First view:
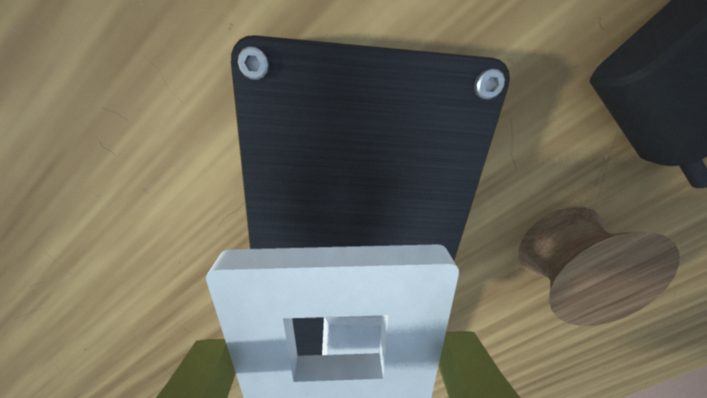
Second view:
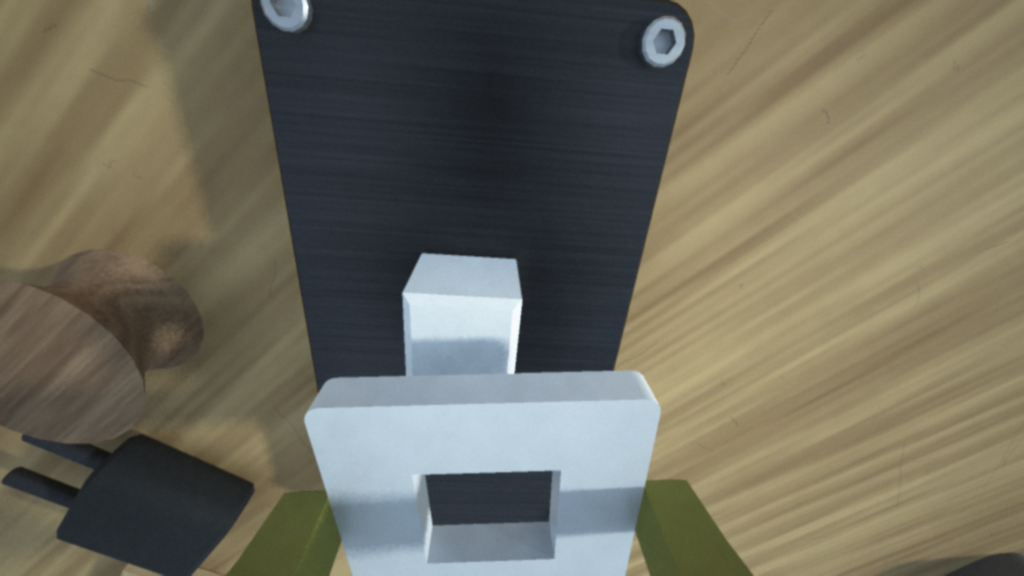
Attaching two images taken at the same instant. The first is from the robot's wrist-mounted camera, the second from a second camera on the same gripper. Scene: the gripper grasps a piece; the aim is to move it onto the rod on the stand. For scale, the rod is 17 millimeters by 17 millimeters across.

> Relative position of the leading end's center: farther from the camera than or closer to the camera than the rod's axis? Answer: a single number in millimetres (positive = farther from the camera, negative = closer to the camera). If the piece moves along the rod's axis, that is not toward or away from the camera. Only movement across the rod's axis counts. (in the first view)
-18
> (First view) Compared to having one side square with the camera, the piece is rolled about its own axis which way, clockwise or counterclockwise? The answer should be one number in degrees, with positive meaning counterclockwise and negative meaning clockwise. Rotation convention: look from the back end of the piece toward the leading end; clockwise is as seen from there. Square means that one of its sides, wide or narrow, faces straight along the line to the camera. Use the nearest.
2
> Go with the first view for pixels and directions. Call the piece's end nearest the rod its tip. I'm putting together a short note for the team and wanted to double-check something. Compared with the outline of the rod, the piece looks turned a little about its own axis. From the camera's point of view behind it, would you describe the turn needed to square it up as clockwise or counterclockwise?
Clockwise
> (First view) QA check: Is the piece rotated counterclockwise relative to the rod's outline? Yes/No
Yes
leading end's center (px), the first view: (337, 325)
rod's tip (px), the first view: (354, 343)
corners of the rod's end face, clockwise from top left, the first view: (328, 324), (384, 326), (377, 361), (326, 360)
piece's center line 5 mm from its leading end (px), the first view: (337, 347)
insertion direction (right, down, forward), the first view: [-0.03, -0.44, 0.90]
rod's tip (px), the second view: (460, 350)
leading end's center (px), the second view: (489, 483)
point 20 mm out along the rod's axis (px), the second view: (445, 462)
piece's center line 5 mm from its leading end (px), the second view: (489, 515)
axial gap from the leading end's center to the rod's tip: 9 mm
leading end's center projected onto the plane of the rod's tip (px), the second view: (489, 438)
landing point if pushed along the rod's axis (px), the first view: (337, 294)
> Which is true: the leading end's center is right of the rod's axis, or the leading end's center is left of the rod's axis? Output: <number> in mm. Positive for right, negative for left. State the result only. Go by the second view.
6
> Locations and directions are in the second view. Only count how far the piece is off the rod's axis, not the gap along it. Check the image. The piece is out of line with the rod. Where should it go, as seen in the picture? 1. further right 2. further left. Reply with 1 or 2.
2
